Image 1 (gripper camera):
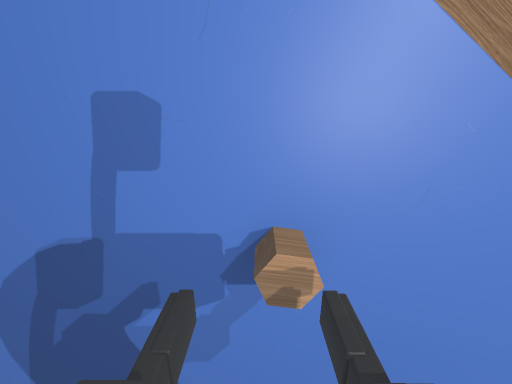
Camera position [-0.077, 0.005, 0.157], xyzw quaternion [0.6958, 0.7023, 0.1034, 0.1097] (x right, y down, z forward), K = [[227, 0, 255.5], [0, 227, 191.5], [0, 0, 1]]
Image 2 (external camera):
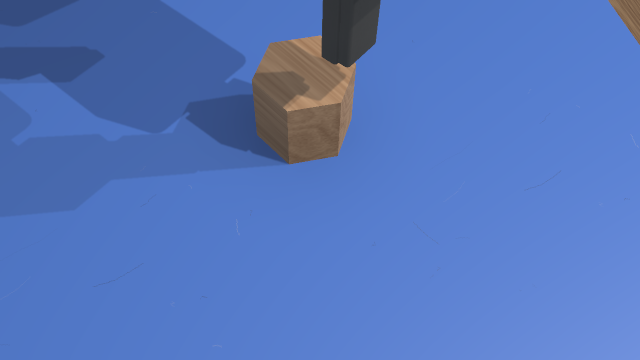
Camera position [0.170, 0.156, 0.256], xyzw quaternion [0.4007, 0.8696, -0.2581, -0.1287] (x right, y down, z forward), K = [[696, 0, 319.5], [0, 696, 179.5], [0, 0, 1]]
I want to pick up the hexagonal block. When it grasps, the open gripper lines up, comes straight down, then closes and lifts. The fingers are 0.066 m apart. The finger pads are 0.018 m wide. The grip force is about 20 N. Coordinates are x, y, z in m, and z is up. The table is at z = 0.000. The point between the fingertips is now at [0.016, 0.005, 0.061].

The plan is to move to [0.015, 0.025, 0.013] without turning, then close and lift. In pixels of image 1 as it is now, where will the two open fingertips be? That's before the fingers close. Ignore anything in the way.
[239, 253] and [330, 254]

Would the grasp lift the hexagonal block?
Yes.

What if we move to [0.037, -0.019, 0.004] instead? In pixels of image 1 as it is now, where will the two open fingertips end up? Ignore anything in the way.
[186, 270] and [269, 271]

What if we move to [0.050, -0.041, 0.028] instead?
[146, 306] and [239, 307]
